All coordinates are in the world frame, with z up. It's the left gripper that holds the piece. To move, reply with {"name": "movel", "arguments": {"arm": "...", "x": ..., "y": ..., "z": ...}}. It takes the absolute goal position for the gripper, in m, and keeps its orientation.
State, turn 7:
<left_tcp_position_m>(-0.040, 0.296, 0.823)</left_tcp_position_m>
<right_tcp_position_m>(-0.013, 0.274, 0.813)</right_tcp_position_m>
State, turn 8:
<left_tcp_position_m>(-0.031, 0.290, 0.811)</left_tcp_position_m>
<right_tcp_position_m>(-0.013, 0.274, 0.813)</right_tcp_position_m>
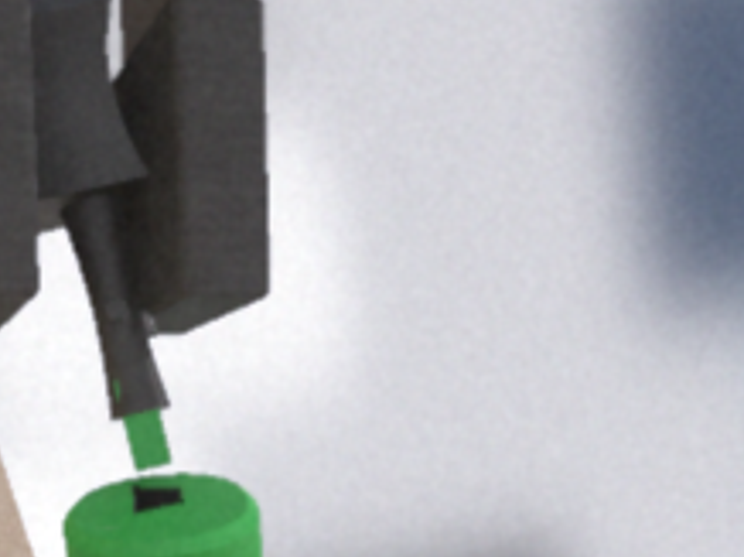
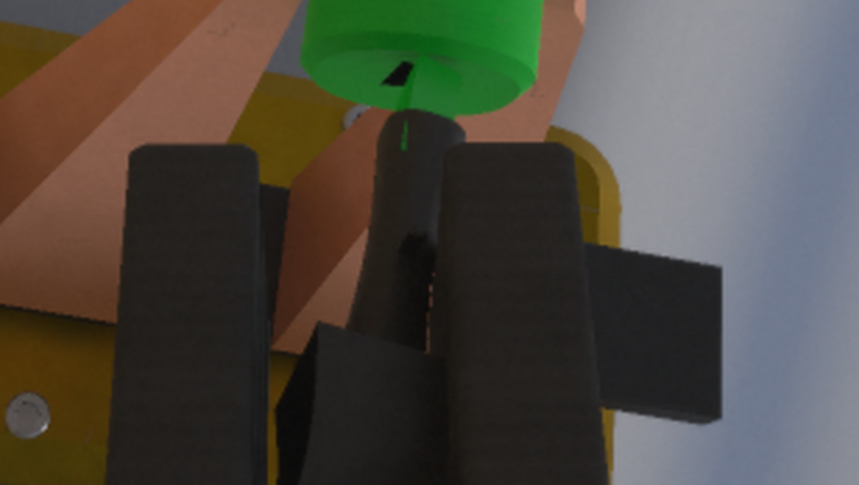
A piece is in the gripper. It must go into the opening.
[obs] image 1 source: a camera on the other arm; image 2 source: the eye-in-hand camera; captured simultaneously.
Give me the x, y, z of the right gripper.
(-0.013, 0.274, 0.813)
